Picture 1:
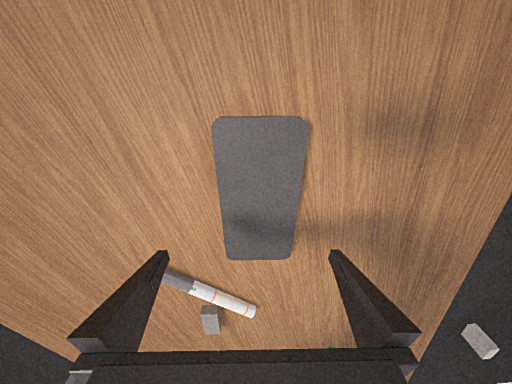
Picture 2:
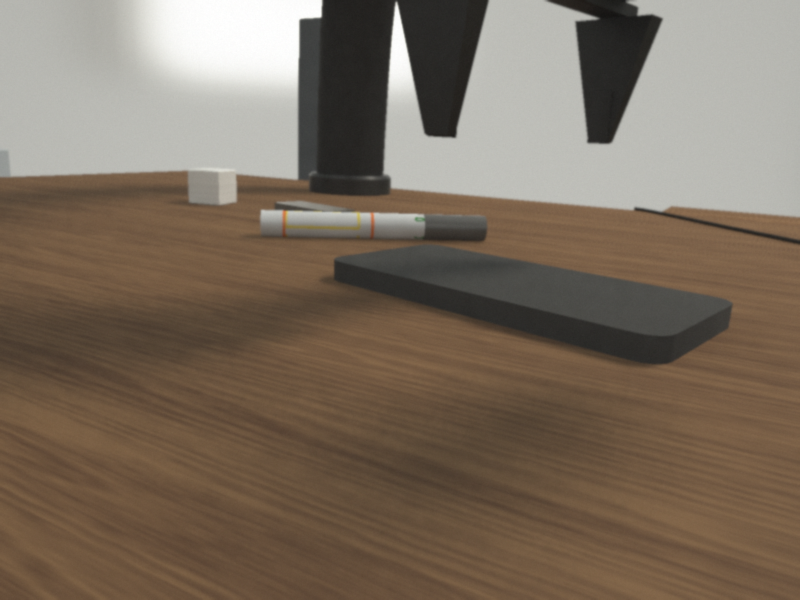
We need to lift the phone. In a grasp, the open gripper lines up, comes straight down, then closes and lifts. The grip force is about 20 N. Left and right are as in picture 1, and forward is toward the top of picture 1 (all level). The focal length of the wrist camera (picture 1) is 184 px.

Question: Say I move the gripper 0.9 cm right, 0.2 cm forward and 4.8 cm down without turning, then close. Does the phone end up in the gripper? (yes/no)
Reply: no

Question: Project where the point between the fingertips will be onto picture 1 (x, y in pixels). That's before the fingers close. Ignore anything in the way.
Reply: [260, 210]

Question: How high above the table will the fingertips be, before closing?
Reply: 1.7 cm

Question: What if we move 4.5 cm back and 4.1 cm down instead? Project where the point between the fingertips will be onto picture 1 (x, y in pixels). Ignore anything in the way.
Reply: [251, 252]

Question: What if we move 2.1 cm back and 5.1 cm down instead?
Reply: [250, 227]
